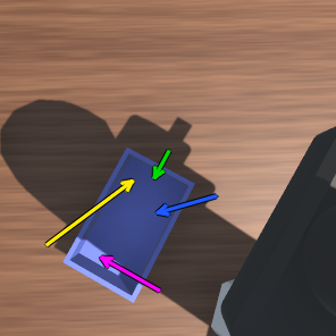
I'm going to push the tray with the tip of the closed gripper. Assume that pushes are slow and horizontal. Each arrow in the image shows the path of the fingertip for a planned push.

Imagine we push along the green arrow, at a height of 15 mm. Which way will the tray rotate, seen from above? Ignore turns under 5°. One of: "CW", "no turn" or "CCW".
no turn
